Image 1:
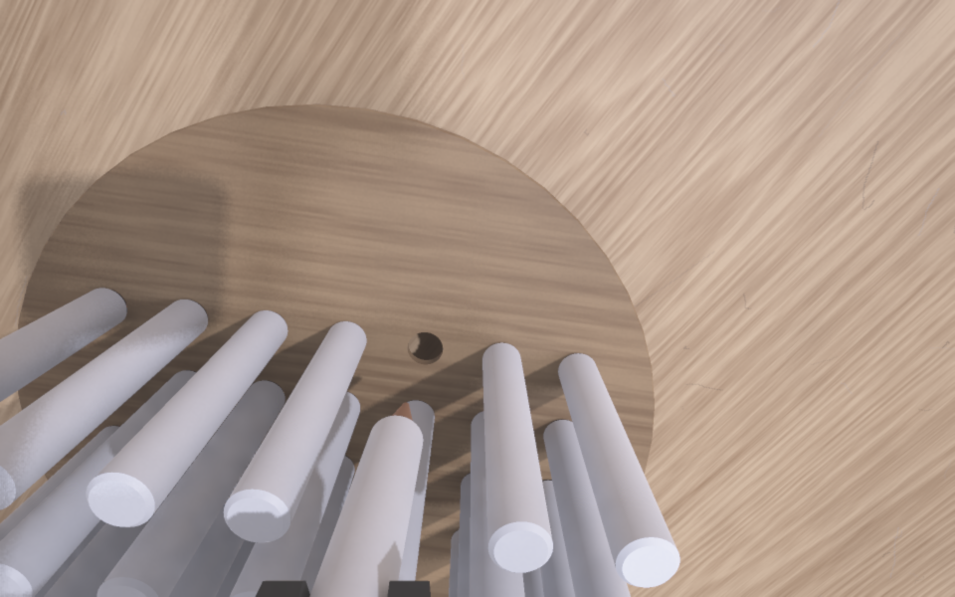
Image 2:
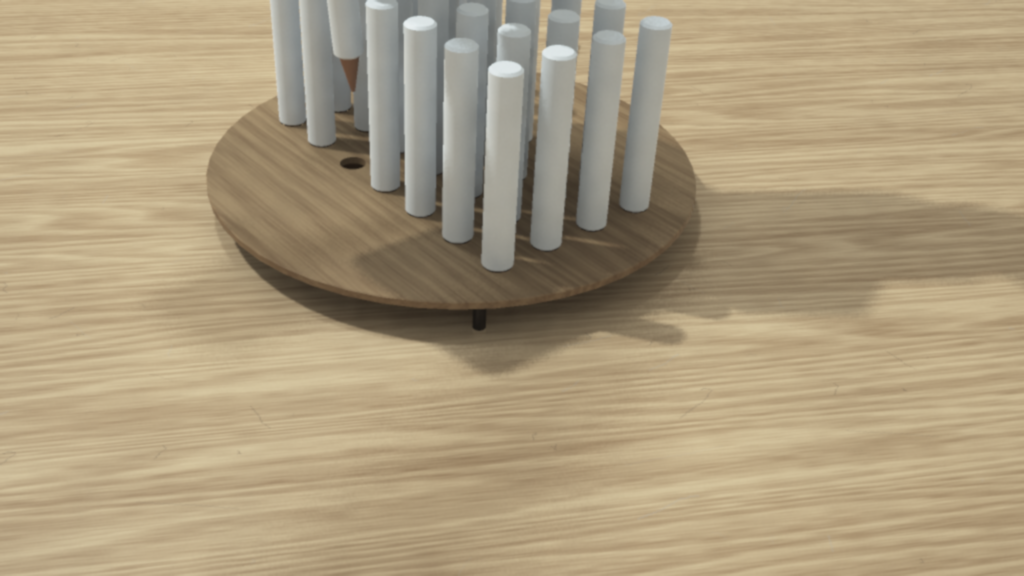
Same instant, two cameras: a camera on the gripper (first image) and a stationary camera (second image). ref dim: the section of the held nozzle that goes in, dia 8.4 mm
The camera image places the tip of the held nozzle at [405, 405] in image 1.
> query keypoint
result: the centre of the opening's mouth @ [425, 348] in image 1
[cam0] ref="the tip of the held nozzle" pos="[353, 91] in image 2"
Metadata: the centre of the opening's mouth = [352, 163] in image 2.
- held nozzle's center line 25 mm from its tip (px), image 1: [391, 458]
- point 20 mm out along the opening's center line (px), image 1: [419, 379]
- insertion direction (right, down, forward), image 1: [0.00, -0.35, 0.94]
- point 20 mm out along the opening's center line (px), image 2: [351, 119]
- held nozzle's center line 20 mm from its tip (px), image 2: [348, 45]
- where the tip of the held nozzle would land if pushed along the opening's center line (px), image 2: [356, 165]
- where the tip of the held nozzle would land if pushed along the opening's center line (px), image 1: [418, 348]
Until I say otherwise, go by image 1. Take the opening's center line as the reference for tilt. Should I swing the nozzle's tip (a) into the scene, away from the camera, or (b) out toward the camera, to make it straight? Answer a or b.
b
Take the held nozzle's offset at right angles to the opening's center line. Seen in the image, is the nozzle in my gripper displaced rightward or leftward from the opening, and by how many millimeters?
Leftward, 2.1 mm
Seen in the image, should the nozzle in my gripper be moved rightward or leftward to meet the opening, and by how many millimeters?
Rightward, 2.1 mm
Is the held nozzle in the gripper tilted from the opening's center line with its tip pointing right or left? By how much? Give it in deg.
1.3 degrees right
